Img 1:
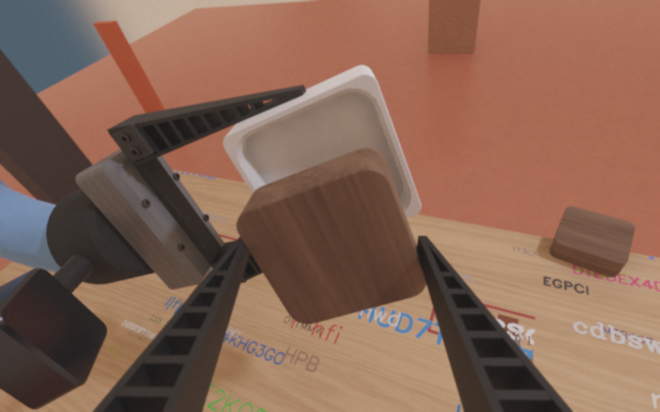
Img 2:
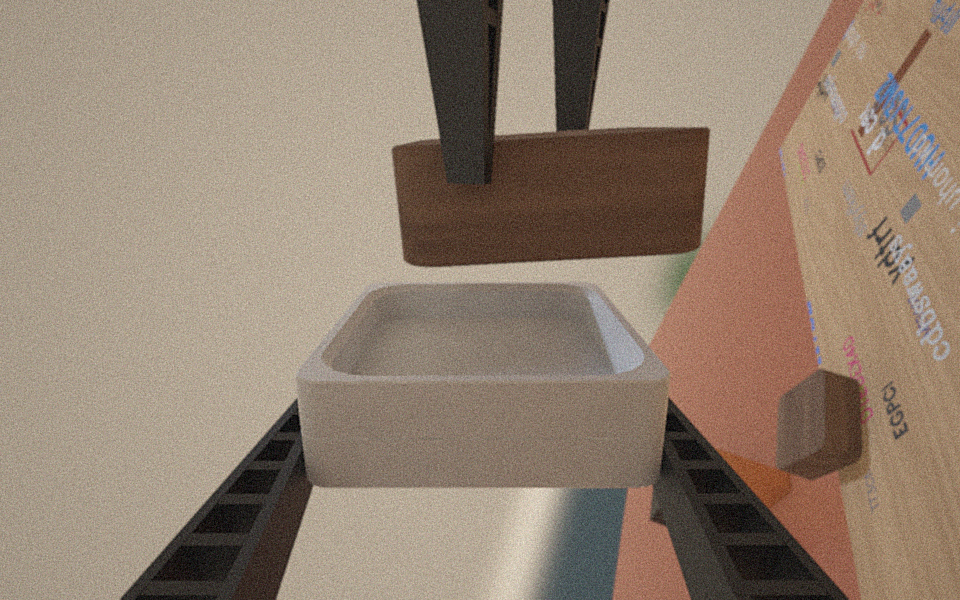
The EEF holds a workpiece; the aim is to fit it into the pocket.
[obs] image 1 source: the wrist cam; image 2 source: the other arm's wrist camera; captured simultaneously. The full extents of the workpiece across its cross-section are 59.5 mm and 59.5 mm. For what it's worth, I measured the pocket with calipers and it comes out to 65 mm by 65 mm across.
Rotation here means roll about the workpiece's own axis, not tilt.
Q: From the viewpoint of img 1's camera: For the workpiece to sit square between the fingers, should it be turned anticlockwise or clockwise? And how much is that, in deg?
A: clockwise, 23 deg
